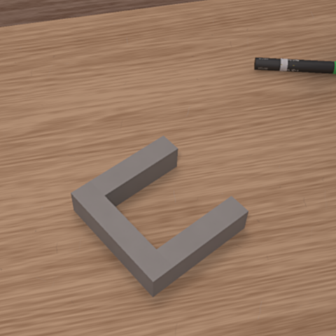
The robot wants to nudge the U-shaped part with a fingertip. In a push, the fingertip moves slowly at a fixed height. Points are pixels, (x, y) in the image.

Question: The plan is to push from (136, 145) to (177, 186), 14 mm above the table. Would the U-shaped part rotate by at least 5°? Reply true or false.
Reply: true
